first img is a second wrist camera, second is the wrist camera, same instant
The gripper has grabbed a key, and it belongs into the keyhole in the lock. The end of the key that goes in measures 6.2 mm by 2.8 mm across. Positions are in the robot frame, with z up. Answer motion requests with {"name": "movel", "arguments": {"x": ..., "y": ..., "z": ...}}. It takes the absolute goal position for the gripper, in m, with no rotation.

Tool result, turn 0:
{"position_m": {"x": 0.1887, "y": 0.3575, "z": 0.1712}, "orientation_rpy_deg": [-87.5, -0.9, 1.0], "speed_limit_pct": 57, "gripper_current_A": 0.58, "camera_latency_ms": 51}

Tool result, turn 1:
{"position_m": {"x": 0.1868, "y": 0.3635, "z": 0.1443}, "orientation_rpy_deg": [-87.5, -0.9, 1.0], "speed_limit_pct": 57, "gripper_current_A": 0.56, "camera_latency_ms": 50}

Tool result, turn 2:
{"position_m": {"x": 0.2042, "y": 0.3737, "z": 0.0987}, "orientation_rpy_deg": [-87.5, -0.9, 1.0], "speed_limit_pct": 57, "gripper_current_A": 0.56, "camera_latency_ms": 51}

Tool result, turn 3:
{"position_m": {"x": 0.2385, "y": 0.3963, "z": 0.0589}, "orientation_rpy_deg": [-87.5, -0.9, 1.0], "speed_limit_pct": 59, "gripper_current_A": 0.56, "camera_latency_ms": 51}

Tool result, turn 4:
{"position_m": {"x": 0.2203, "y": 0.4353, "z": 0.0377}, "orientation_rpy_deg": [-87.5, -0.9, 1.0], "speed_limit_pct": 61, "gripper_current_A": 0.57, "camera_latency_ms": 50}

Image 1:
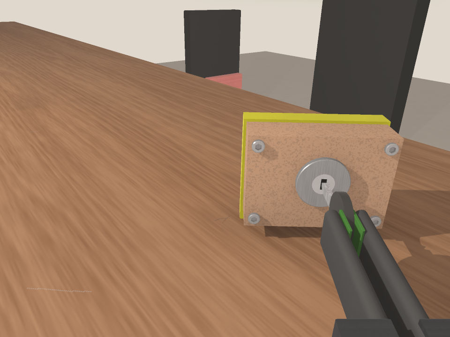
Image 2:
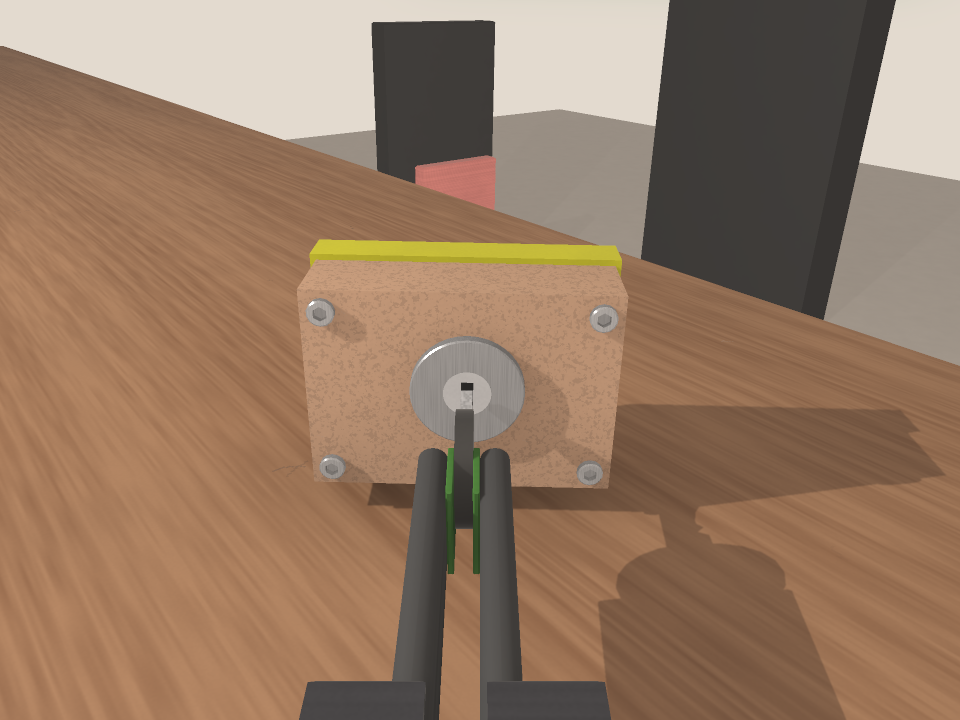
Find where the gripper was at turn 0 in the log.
{"x": 0.1887, "y": 0.3575, "z": 0.1712}
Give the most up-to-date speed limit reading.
61%
